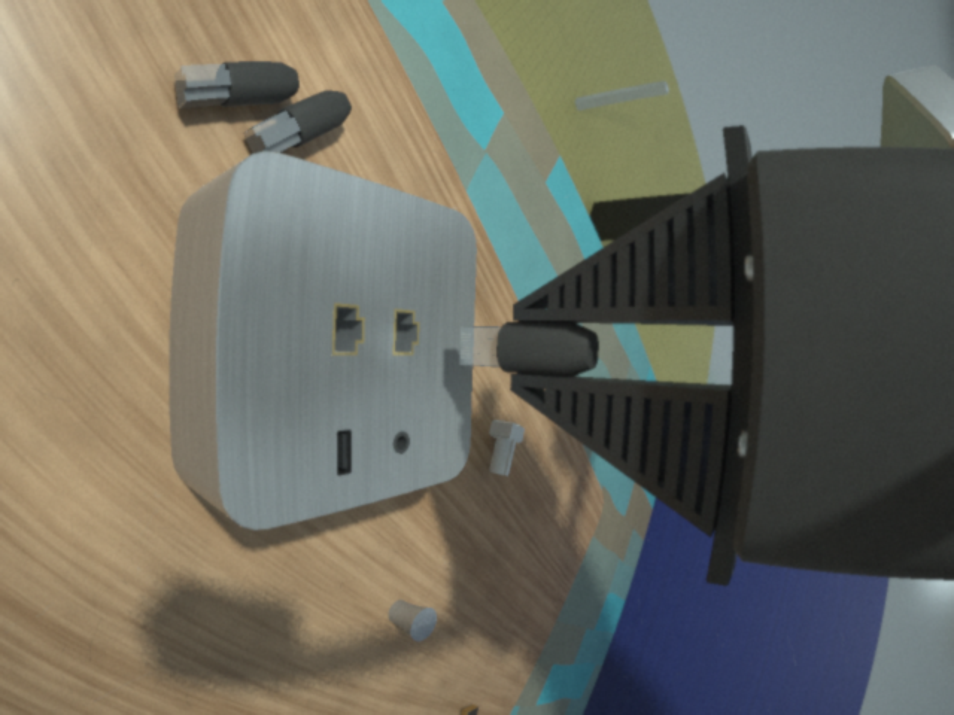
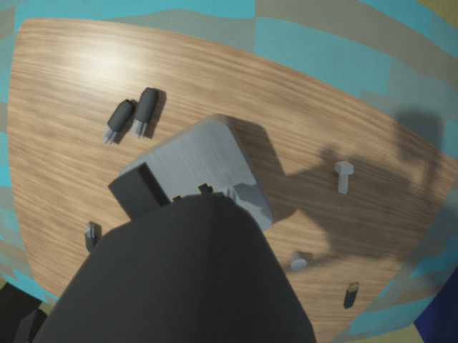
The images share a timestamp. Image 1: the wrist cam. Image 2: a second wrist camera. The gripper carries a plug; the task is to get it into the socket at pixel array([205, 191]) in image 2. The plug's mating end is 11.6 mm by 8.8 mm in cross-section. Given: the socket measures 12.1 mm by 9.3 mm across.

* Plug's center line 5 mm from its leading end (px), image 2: [226, 198]
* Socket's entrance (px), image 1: [404, 332]
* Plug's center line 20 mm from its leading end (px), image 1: [522, 347]
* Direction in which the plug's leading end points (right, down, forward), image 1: [-0.79, -0.03, 0.61]
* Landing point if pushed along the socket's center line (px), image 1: [437, 344]
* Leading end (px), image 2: [226, 195]
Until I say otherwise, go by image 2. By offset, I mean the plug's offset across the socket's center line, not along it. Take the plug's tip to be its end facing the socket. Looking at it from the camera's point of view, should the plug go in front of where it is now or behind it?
behind
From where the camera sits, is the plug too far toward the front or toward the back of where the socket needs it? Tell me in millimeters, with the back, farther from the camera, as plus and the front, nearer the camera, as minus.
-6.1 mm
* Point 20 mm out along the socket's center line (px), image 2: [202, 205]
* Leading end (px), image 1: [466, 345]
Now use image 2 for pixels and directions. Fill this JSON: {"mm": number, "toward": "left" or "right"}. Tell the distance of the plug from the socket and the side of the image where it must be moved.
{"mm": 14.4, "toward": "left"}
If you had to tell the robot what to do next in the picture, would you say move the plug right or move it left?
I'd say move it left.
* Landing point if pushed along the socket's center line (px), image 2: [227, 187]
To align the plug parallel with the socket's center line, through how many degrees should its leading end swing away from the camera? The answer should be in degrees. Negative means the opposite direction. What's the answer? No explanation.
0
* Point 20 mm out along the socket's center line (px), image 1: [455, 333]
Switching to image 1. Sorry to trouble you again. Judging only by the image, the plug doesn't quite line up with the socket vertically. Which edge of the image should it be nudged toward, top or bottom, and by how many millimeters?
Top, 3.6 mm
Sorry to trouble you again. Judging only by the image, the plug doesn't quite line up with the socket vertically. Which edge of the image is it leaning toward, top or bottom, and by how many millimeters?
Bottom, 3.6 mm
